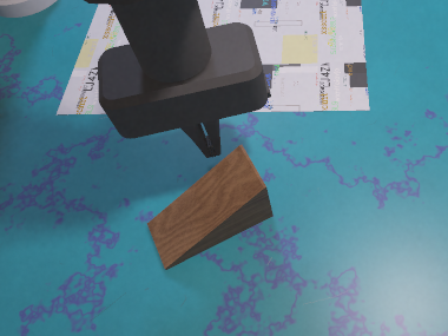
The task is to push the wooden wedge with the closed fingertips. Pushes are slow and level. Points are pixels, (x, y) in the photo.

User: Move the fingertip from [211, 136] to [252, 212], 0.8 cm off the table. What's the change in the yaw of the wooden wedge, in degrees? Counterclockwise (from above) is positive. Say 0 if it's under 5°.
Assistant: -44
